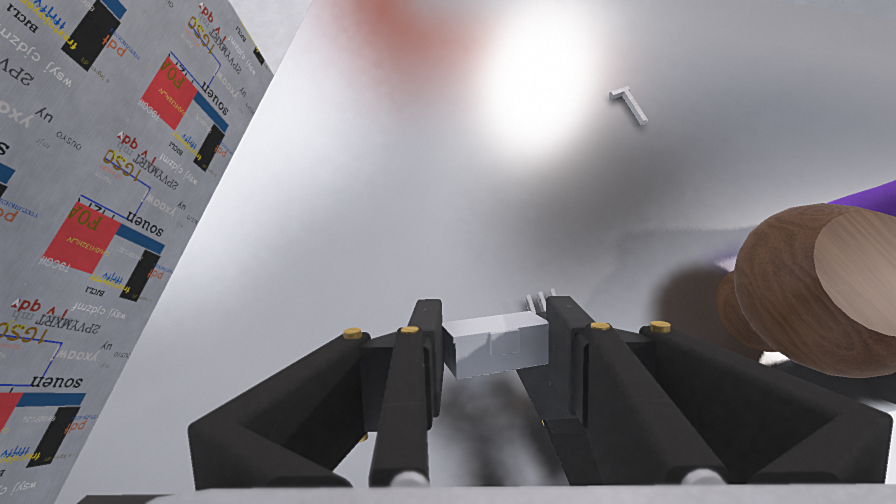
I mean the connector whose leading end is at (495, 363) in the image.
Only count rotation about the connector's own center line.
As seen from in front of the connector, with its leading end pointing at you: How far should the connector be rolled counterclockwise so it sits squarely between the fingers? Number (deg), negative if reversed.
19
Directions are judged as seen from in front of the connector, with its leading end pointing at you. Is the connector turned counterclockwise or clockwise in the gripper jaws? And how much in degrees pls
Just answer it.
clockwise, 19°
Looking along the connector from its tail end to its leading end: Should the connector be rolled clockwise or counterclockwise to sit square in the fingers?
clockwise
